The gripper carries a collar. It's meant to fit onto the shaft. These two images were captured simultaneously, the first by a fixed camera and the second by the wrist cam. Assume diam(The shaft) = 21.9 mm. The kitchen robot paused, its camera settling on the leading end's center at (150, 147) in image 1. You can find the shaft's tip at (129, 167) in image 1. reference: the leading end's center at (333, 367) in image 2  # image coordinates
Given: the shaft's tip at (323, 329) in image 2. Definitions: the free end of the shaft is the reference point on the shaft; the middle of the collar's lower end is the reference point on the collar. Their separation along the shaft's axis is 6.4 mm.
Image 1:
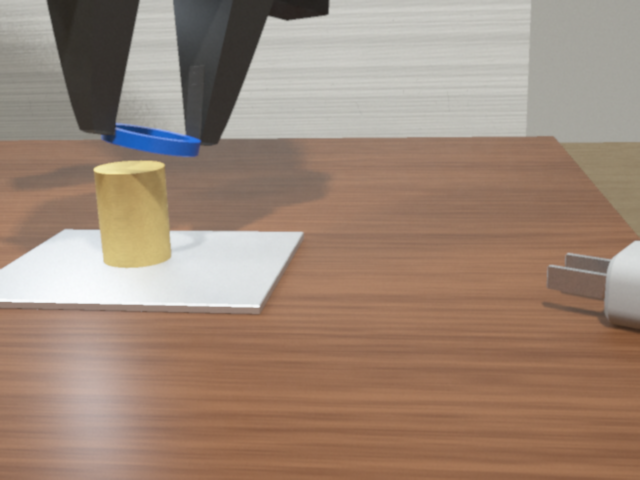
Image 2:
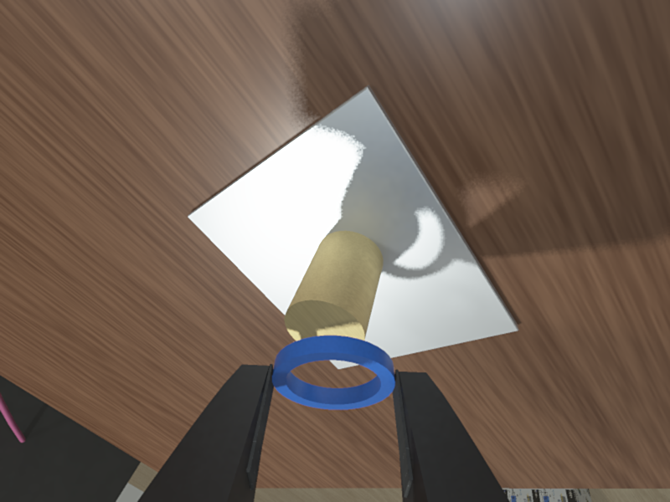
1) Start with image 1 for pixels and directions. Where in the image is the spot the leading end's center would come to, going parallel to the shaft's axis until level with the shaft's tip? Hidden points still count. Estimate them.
(151, 167)
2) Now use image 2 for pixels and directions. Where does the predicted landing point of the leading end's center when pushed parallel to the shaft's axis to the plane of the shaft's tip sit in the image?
(340, 347)
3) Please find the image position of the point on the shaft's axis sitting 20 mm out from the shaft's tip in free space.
(298, 400)
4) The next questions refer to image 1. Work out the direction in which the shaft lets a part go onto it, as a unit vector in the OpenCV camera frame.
[0.03, 0.96, 0.28]
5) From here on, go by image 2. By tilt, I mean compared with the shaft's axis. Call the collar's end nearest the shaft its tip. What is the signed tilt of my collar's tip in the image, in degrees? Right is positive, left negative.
-14°
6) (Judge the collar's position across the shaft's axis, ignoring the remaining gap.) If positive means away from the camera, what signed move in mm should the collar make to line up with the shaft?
-4.8 mm
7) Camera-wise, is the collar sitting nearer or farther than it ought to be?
farther
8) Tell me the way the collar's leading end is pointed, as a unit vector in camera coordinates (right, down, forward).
[0.04, -0.70, 0.72]
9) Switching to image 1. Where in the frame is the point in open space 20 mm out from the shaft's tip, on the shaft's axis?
(123, 103)
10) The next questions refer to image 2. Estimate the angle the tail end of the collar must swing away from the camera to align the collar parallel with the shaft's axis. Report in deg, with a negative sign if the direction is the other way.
-2
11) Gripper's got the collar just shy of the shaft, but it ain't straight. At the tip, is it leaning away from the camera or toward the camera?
Toward
